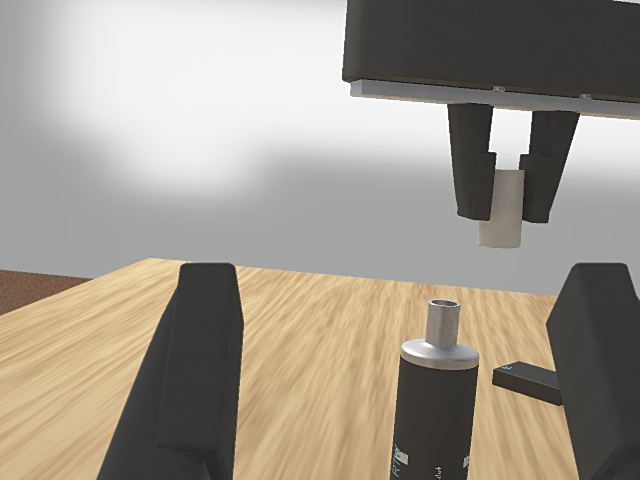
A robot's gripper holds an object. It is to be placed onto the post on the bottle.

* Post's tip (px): (444,302)
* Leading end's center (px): (498,245)
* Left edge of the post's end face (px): (428,301)
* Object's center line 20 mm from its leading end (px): (501,195)
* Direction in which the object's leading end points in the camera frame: [-0.02, 0.99, 0.11]
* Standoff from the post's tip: 21 mm
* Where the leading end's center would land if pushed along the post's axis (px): (493,298)
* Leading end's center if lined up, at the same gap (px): (449,247)
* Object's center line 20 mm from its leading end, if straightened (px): (504,196)
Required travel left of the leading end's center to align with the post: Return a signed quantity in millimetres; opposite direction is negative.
19
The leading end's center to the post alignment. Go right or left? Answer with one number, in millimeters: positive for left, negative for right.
19
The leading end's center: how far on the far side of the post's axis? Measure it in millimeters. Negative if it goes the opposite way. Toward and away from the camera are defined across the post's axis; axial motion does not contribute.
20
